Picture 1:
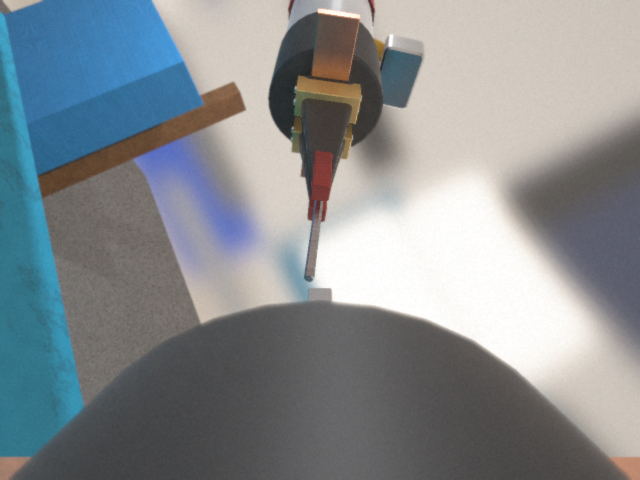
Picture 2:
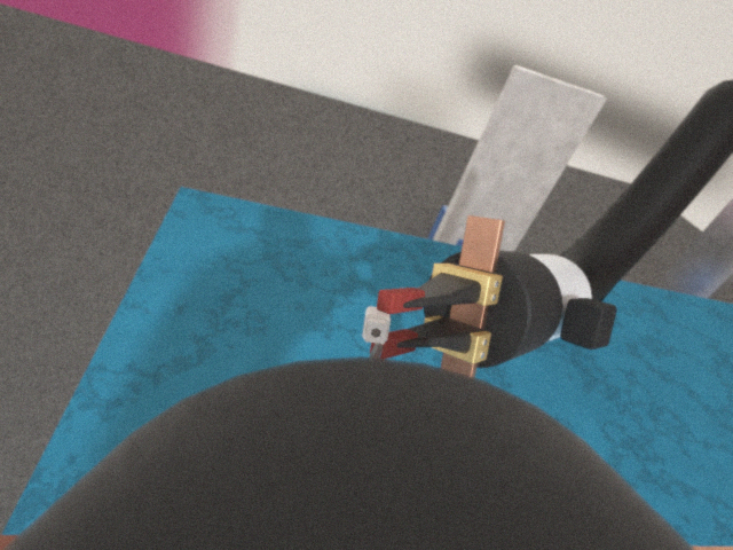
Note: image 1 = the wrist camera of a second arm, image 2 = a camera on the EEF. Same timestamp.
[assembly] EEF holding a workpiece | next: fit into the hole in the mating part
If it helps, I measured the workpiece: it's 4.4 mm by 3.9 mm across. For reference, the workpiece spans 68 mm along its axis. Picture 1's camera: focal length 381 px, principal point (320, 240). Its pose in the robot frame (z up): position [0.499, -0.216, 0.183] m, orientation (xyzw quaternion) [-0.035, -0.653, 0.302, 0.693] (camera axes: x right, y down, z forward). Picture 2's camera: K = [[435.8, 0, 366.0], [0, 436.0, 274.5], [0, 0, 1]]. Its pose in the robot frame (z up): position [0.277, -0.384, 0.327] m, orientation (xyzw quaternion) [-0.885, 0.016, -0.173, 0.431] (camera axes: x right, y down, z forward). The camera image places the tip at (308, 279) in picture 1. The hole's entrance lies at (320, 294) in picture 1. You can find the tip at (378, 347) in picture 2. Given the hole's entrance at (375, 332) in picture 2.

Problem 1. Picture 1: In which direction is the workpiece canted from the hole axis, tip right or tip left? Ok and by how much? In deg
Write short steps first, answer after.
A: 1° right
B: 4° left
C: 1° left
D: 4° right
Tip at (308, 279)
50 mm back along its center line: (318, 204)
If it were straight, that would be at (310, 197)
The difference has a component of 7.7 px right
At about 1.99 px/mm, that's 7.7 / 1.99 = 3.9 mm
Its tail end leans asin(3.9 / 50) = 4° that way, so its tip points left
Answer: B
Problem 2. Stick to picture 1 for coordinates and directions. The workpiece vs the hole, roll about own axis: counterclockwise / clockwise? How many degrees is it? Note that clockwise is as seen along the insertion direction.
Hard to tell from this view: probably between 17° clockwise and 11° counterclockwise. A closer look or another angle would help.
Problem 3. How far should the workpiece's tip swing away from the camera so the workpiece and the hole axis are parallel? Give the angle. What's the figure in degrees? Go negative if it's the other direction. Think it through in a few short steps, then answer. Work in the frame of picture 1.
Tip at (308, 279)
50 mm back along its center line: (318, 204)
If it were straight, that would be at (310, 197)
The difference has a component of 6.6 px away from the camera
At about 1.47 px/mm, that's 6.6 / 1.47 = 4.5 mm
Its tail end leans asin(4.5 / 50) = 5° that way, so its tip points toward the camera
Answer: 5
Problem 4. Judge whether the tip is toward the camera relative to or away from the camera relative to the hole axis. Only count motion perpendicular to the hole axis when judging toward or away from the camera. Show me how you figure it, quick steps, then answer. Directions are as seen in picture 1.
Picture 1: tip at (308, 279), hole at (320, 294)
Picture 2: tip at (378, 347), hole at (375, 332)
Let g be the gap along the axis, d the offset away from picture 1's camera, and s the offset to the right in picture 1
s ≈ -4.6 mm
In picture 1 it looks 6.3 mm out along the axis: 0.83 g - 0.55 d - 0.01 s = 6.3
In picture 2 it looks 1.7 mm across the axis (right is positive): -1.0 d + 0.05 s = 1.7
Solving: g = 6.3 mm, d = -1.9 mm
Answer: toward
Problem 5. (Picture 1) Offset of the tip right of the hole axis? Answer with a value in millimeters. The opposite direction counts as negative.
-4.6
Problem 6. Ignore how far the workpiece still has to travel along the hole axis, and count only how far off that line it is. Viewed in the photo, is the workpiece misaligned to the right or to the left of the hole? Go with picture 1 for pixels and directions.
Left
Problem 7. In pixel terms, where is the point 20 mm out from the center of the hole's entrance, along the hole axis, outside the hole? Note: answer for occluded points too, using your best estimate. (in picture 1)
(320, 256)
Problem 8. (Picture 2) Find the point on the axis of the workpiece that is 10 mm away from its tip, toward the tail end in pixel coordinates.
(376, 353)
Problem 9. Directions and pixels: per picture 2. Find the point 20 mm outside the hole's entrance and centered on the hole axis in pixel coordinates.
(374, 347)
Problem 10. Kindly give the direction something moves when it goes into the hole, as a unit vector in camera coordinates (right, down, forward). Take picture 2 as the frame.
[0.04, -0.16, 0.99]
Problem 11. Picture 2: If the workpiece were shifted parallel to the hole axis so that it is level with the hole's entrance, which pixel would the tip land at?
(378, 343)
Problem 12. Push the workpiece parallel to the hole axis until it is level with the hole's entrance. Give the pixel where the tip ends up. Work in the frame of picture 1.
(308, 291)
